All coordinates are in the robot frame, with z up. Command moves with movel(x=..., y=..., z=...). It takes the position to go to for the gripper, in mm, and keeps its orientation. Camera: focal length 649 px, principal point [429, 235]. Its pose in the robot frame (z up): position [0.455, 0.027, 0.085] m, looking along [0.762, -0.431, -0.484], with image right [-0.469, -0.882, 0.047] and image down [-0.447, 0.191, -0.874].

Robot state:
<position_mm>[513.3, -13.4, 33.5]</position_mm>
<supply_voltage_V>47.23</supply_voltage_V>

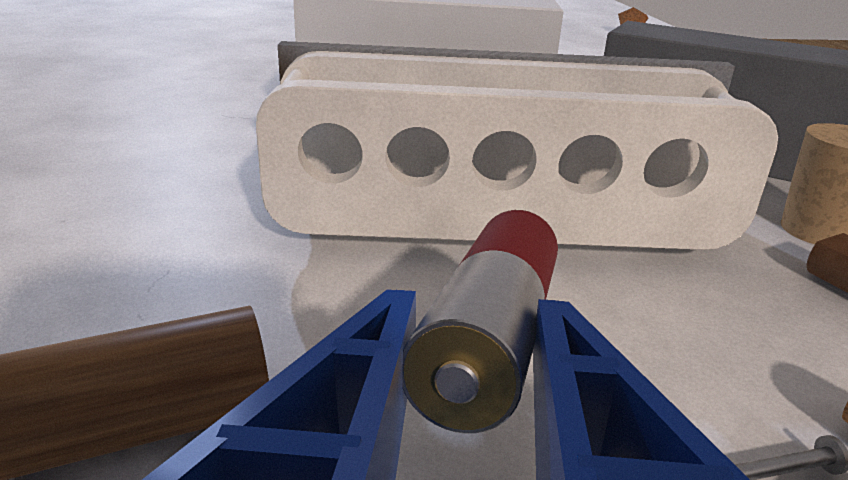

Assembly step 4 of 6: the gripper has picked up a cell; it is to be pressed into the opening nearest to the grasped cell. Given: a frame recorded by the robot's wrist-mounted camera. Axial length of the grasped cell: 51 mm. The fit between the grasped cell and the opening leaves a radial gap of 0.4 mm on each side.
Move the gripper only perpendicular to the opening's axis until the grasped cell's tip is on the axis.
movel(x=512.7, y=-14.5, z=34.6)
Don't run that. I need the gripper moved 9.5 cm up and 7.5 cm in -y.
movel(x=513.3, y=-88.4, z=128.5)
